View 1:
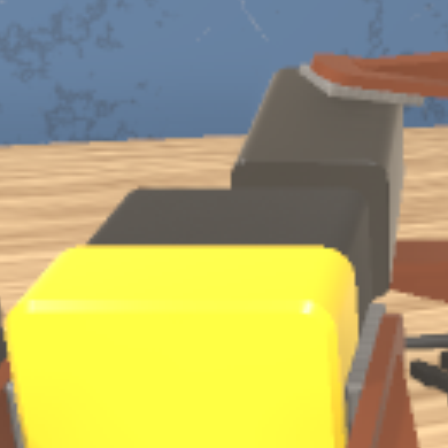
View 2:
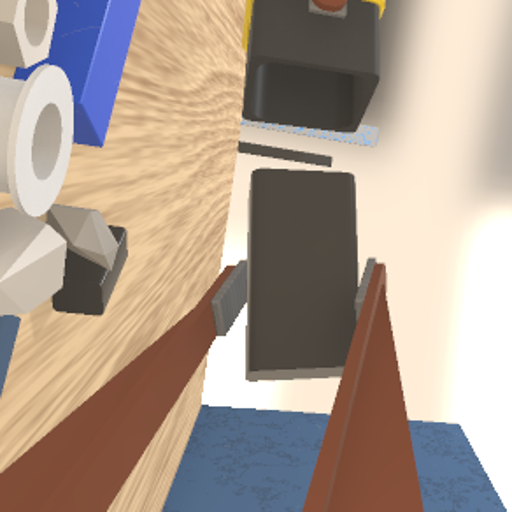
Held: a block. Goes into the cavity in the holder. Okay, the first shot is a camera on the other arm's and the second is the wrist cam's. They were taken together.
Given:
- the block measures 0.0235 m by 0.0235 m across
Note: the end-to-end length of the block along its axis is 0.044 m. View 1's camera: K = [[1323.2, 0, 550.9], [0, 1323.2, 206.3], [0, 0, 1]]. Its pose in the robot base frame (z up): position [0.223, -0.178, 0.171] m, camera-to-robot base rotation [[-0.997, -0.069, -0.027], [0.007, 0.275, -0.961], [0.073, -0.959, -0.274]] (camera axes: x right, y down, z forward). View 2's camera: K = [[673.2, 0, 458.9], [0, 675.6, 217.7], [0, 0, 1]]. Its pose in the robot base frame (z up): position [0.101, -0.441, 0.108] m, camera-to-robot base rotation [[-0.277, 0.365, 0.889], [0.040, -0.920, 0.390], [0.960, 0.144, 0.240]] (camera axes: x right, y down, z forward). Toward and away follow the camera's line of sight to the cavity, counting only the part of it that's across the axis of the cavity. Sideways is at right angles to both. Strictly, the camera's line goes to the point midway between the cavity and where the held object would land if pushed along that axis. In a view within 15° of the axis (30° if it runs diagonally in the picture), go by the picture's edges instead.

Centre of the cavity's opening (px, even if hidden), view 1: x=254, y=299
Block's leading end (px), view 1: x=312, y=232
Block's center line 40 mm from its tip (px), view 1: x=337, y=137
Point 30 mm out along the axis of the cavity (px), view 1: x=295, y=215
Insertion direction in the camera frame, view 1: [0.00, 0.37, -0.93]
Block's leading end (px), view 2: x=300, y=187
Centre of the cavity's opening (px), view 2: x=308, y=98
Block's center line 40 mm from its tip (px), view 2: x=301, y=355
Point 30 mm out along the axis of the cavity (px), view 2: x=304, y=204
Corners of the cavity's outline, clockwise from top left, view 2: x=257, y=59, x=373, y=77, x=350, y=130, x=248, y=117
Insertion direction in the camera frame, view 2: [-0.05, -0.93, 0.37]
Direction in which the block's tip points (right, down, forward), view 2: [-0.08, -0.95, 0.30]
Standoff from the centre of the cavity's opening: 27 mm
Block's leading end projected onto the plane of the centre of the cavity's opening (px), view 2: x=304, y=91
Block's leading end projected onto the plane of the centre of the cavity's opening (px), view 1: x=277, y=309

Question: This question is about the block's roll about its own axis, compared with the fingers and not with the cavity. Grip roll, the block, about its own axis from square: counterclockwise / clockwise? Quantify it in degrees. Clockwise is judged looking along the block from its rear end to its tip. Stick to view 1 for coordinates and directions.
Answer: Clockwise, 20°

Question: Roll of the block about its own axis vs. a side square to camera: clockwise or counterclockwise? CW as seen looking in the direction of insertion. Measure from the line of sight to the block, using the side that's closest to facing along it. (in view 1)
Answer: Clockwise

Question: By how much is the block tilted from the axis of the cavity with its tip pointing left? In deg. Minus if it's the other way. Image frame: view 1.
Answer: -4

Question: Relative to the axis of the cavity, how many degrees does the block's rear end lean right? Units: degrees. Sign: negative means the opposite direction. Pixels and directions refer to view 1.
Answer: -4

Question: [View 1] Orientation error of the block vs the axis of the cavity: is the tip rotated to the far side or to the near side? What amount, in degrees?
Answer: Far side, 1°

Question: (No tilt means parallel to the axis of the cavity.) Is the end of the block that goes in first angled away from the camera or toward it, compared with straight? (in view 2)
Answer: toward

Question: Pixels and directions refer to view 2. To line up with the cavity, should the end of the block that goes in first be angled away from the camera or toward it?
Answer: away
